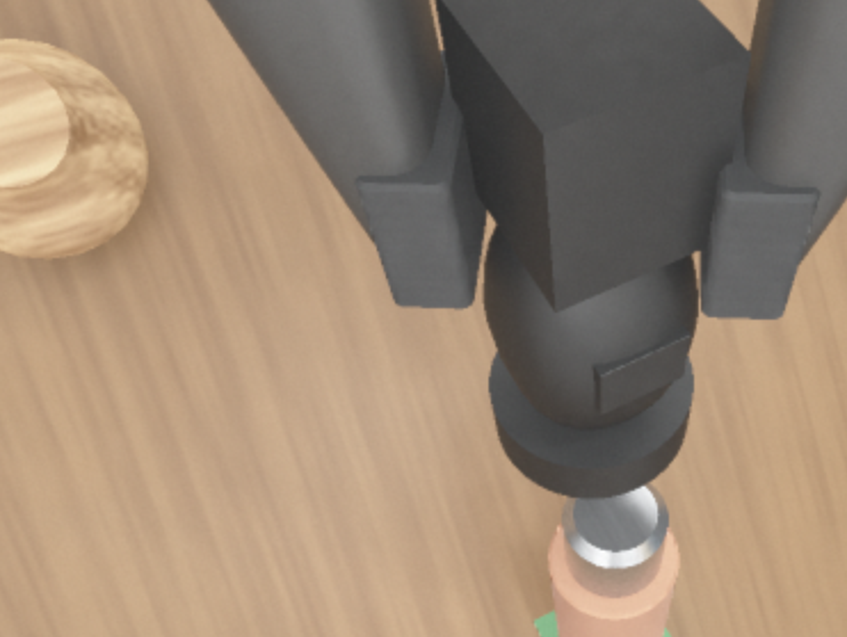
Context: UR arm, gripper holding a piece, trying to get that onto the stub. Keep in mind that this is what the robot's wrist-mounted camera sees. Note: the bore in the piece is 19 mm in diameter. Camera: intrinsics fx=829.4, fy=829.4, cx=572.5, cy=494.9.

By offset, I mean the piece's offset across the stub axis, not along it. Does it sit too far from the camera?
Yes.

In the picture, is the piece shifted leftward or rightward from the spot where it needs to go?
It's shifted leftward.

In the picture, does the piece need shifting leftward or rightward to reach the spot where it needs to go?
It needs shifting rightward.

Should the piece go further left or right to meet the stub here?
right
